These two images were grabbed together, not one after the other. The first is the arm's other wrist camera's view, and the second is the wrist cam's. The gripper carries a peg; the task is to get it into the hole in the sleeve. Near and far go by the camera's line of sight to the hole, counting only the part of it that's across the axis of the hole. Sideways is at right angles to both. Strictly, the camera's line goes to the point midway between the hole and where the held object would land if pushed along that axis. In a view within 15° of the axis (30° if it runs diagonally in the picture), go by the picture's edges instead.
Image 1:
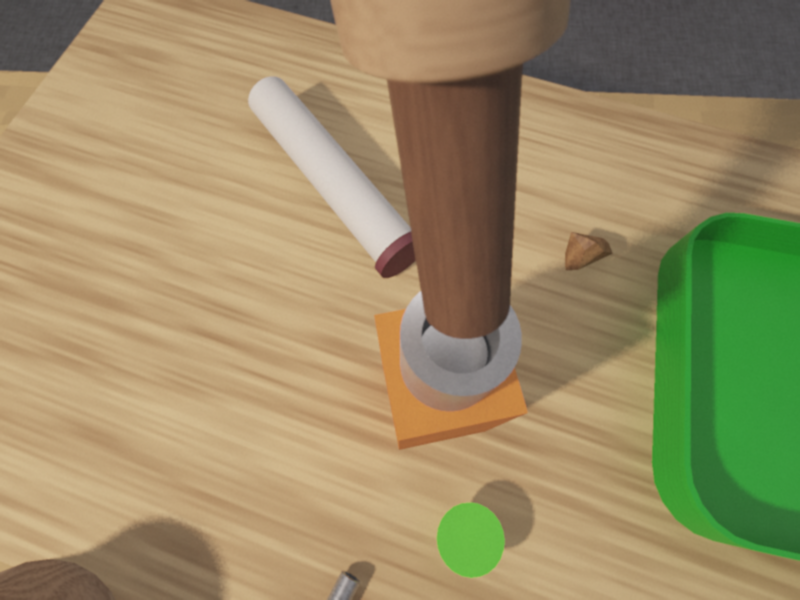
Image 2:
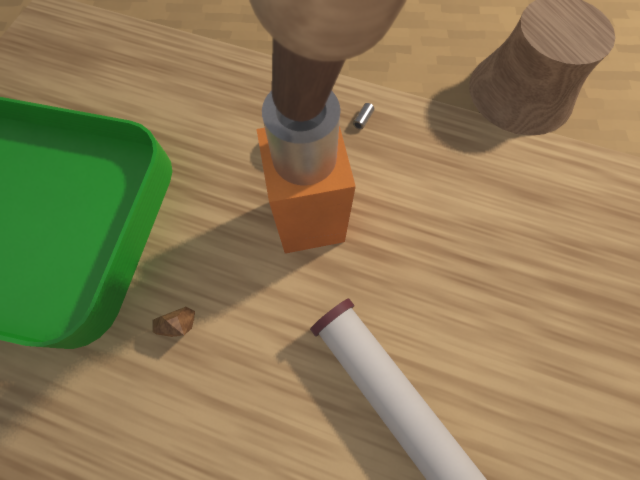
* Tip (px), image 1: x=466, y=304
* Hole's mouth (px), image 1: x=460, y=334
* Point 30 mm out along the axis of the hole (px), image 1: x=478, y=296
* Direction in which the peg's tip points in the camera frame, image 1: [0.14, 0.65, 0.75]
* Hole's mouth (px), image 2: x=301, y=110
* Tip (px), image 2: x=299, y=93
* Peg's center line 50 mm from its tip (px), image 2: x=317, y=15
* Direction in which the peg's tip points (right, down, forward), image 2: [-0.14, -0.03, 0.99]
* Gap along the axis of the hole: 14 mm
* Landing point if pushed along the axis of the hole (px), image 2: x=301, y=117
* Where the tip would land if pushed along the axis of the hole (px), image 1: x=459, y=321
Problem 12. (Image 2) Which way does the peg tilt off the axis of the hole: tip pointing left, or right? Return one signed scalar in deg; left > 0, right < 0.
6
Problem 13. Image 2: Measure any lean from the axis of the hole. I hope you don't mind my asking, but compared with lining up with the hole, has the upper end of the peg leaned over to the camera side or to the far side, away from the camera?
Camera side
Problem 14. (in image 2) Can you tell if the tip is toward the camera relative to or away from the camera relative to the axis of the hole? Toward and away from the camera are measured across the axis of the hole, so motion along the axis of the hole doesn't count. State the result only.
Toward
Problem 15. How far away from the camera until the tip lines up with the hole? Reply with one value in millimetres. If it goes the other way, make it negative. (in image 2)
4
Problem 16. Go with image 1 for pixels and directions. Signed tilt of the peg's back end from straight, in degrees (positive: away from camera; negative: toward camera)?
+16°
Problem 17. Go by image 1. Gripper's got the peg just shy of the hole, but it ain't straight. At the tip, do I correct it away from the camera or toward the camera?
Away
